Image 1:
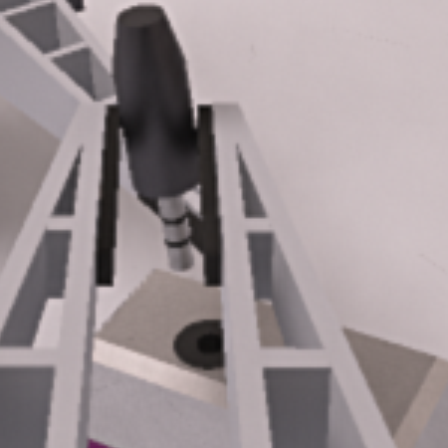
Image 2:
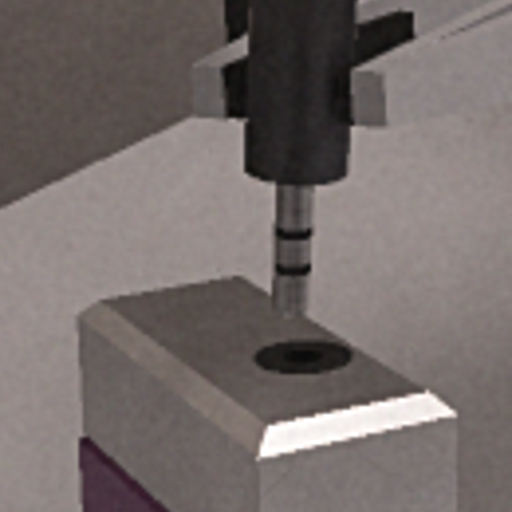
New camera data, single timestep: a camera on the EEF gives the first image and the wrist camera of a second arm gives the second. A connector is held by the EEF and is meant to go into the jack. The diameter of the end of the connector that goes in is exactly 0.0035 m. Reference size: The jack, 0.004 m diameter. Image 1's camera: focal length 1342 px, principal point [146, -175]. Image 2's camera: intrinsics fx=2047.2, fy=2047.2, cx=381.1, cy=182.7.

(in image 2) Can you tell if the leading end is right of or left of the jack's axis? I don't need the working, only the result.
left
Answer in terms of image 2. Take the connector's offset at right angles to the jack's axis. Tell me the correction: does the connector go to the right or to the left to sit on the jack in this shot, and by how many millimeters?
To the right, 1 millimeter
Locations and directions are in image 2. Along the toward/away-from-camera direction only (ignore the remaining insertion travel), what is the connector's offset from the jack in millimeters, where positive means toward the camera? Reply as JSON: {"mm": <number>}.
{"mm": 7}
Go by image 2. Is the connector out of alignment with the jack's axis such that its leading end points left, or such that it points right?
left
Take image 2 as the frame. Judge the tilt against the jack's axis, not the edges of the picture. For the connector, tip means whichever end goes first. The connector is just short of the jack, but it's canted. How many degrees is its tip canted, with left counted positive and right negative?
+4°
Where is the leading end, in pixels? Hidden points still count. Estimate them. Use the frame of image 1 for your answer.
[182, 266]
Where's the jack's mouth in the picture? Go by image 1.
[210, 344]
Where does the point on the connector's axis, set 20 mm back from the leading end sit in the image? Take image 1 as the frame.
[160, 138]
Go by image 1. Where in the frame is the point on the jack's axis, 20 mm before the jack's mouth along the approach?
[202, 214]
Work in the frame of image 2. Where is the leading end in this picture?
[289, 312]
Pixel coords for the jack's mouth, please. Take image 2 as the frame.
[303, 357]
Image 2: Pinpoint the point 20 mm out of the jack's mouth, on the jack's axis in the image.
[298, 160]
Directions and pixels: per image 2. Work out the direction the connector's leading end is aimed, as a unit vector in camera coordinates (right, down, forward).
[-0.05, 0.95, 0.30]
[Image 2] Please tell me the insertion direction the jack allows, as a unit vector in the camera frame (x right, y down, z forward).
[0.02, 0.97, 0.26]
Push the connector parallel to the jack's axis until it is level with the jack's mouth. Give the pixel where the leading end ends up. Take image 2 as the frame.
[291, 384]
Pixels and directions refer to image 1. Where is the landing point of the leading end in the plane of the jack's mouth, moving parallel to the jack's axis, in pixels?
[185, 311]
